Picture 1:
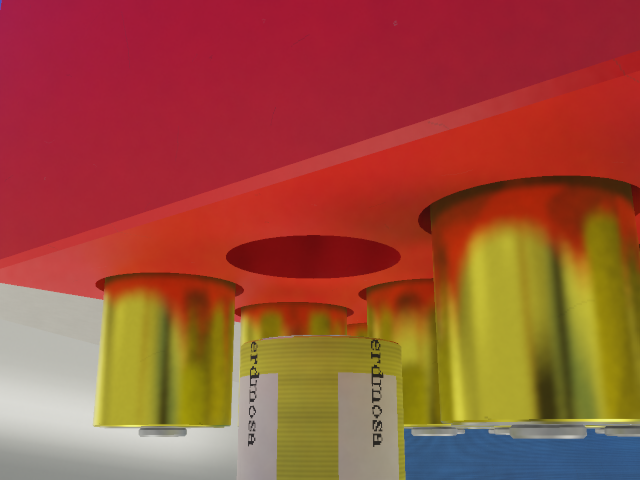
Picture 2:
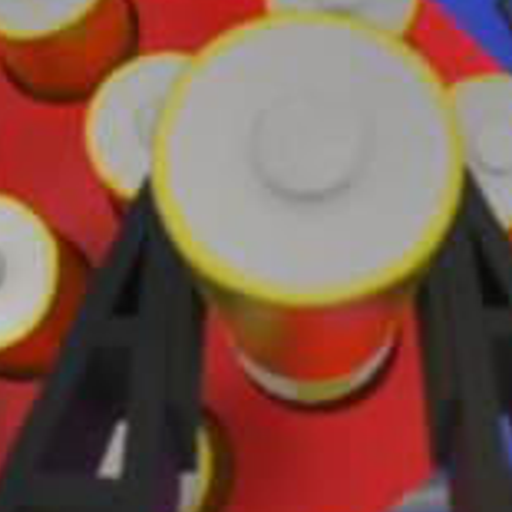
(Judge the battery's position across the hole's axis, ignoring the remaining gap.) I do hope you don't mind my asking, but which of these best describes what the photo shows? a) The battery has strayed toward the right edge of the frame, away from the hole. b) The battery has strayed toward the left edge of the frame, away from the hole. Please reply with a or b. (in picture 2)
b
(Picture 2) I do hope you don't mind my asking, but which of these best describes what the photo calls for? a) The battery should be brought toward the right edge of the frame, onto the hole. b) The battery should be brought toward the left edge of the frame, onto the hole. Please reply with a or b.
a
